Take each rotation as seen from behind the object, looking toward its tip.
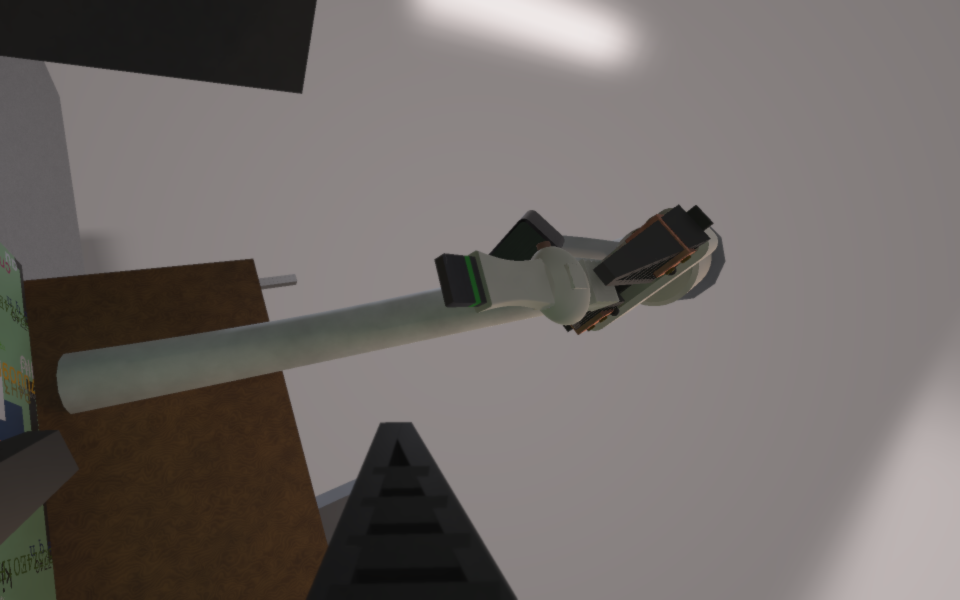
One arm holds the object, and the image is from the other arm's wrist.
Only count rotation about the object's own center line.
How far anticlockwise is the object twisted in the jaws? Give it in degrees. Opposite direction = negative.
17

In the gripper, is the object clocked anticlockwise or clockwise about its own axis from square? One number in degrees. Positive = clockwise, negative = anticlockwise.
-17
